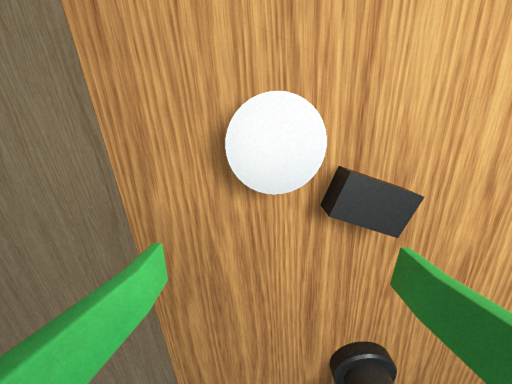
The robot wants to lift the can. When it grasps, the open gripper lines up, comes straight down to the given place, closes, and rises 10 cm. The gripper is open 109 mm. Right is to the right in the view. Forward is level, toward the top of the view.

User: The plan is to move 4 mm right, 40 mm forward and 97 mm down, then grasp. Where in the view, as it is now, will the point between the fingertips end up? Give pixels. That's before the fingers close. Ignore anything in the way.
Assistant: [275, 152]

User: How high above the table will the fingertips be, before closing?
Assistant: 30 mm

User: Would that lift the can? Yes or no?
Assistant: Yes
